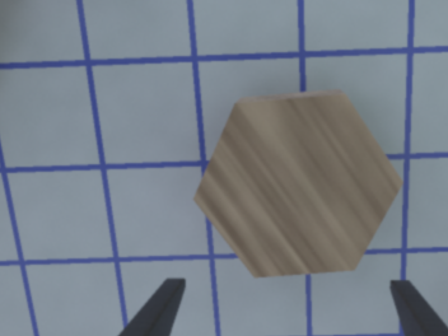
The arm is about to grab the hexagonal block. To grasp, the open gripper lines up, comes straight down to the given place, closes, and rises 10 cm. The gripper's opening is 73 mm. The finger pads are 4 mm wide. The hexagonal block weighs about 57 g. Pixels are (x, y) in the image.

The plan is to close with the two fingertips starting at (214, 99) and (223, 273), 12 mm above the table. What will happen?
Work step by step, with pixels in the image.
Way in: clear.
The fingers overlap it by 11 mm from their tips.
They meet a corner or a slope.
That's too steep for friction to hold.
Answer: It slips out as the fingers close.
